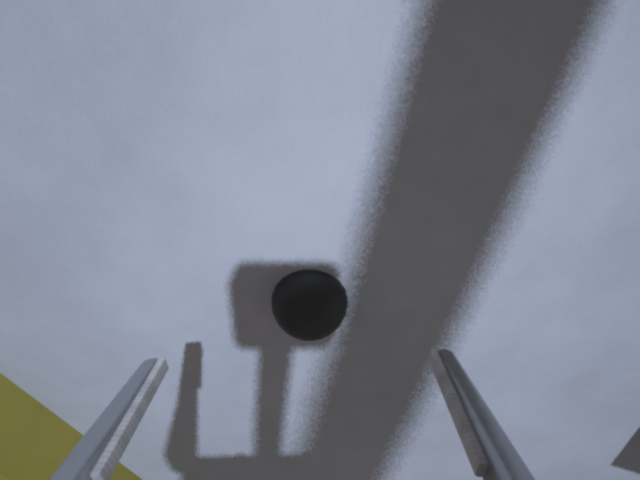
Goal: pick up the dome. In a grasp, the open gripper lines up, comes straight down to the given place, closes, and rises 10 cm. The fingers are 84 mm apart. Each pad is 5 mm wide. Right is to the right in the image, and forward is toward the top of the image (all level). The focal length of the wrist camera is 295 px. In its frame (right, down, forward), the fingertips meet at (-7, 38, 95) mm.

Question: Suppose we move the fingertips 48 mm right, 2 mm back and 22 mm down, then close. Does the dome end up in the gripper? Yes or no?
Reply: No
